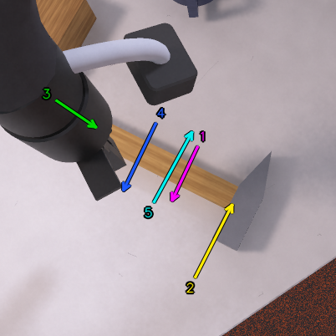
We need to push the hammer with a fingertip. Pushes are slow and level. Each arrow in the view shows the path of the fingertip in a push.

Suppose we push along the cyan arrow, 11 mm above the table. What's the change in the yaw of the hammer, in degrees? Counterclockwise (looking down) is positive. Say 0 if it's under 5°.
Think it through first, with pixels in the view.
The push goes from (153, 202) to (191, 132).
In the view, it goes mostly up.
The center of mass is at (234, 202).
The push's line passes left of the center of mass.
Pushing up, left of the center of mass, turns it clockwise.
Answer: -39
